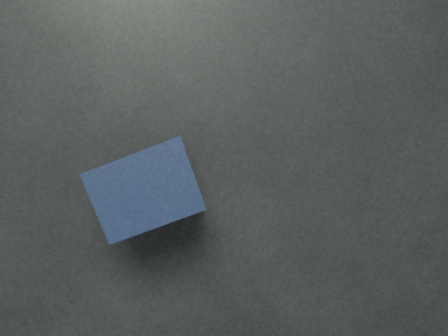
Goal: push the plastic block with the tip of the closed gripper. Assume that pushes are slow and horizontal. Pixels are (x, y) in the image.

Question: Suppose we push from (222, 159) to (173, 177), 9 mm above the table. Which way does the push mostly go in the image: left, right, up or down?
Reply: left

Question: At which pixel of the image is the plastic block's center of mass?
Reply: (147, 188)

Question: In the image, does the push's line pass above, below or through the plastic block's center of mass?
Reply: Through it

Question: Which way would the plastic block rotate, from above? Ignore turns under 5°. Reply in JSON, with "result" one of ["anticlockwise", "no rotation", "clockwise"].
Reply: {"result": "no rotation"}
